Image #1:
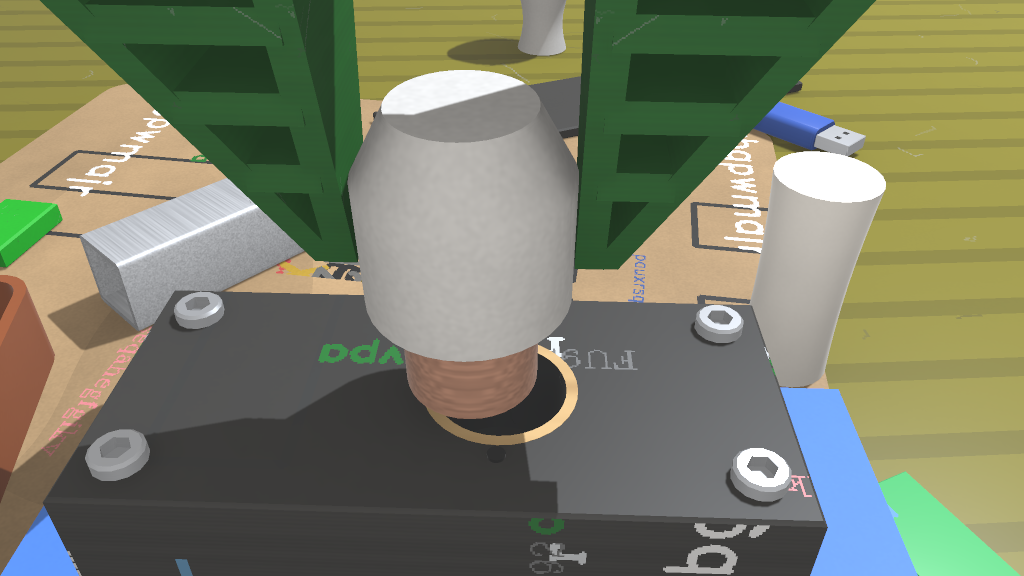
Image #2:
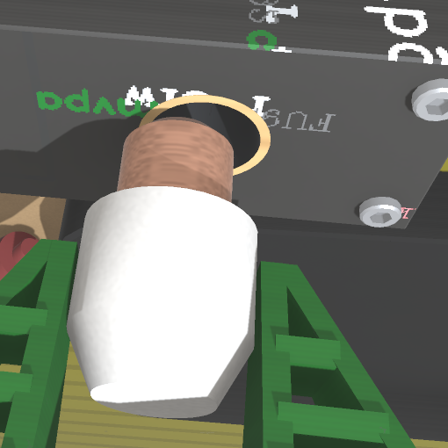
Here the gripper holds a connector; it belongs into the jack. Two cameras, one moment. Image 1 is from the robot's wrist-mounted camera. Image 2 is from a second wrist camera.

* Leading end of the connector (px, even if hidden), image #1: (472, 383)
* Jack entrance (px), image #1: (500, 387)
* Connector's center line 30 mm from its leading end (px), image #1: (463, 154)
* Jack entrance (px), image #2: (203, 139)
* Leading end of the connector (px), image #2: (179, 139)
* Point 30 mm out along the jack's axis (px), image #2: (188, 350)
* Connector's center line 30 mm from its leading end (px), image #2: (158, 356)
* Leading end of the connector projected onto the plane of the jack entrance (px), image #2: (180, 137)
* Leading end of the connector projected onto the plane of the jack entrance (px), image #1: (473, 386)
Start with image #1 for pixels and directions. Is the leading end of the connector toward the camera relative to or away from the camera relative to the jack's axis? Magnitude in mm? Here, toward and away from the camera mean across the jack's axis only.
0 mm
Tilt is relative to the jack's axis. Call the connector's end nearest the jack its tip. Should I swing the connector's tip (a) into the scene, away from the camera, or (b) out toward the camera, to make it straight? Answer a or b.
b
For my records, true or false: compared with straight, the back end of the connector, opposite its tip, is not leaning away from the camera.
True
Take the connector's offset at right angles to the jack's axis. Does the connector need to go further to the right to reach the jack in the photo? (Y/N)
Y
